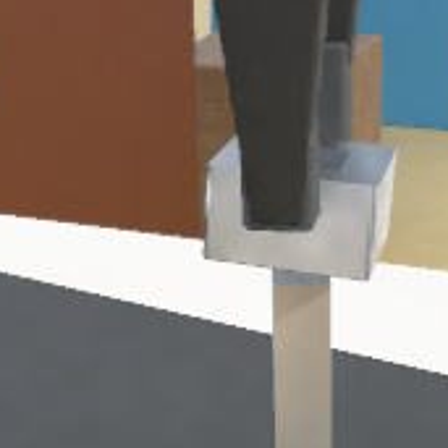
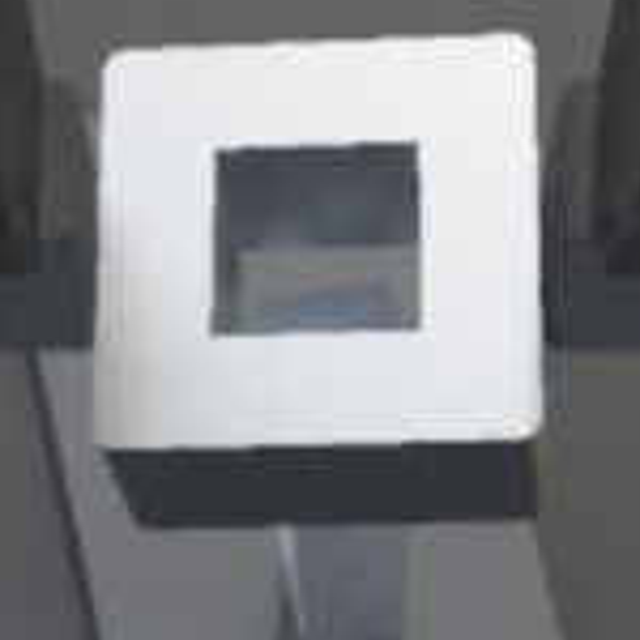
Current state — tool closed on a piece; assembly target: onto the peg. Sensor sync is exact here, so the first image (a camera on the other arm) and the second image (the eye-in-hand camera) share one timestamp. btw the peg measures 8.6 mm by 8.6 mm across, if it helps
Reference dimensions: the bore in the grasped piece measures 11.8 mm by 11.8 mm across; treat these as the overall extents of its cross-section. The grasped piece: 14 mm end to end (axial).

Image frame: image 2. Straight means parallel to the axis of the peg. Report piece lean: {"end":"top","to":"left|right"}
{"end":"top","to":"left"}
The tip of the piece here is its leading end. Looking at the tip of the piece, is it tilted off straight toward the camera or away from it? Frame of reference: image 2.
Toward
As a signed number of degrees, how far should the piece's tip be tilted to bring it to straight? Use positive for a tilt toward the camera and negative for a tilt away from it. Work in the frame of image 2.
-4.6°
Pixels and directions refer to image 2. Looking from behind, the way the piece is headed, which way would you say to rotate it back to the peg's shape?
Counterclockwise.
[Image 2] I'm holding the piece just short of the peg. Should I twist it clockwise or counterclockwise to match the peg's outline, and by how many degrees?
Counterclockwise, 13.4 degrees.
